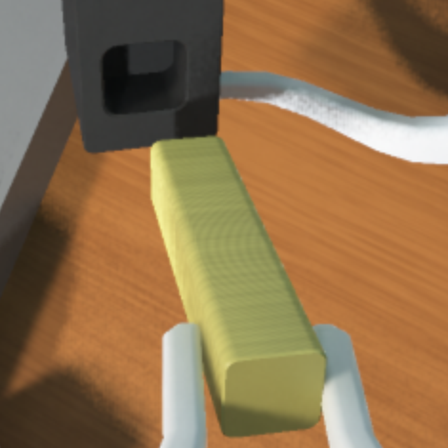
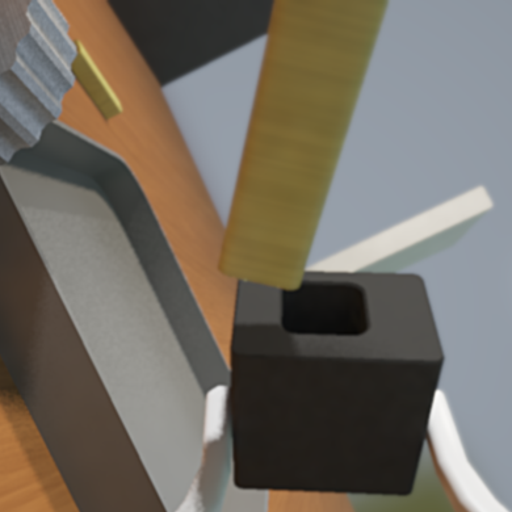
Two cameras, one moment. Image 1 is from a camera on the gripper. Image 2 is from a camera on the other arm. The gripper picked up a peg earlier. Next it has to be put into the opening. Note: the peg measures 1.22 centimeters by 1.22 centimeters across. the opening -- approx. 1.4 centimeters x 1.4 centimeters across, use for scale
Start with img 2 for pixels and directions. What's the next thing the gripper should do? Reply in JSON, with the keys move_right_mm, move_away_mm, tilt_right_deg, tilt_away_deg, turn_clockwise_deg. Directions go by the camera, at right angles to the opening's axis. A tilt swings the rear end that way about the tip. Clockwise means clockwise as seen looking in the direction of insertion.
{"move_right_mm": 10.3, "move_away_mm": 5.2, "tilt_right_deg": -12, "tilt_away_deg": -1, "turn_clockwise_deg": -2}
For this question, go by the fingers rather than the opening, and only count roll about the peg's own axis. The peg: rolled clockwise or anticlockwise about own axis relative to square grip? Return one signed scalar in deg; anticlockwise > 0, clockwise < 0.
1
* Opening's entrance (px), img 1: (145, 80)
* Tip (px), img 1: (187, 170)
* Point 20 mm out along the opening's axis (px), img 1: (166, 156)
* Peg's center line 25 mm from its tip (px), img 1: (219, 253)
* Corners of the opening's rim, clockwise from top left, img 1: (102, 48), (187, 40), (186, 109), (105, 118)
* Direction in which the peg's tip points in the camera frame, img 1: [-0.16, -0.49, 0.86]
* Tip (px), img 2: (260, 261)
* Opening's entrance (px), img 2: (323, 306)
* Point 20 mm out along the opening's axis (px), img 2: (332, 199)
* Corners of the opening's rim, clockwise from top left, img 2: (282, 281), (362, 283), (369, 335), (280, 332)
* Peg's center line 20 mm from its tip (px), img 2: (293, 136)
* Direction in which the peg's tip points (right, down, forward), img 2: [-0.21, 0.77, 0.60]
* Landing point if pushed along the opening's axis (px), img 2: (259, 323)
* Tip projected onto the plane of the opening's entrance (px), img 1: (174, 126)
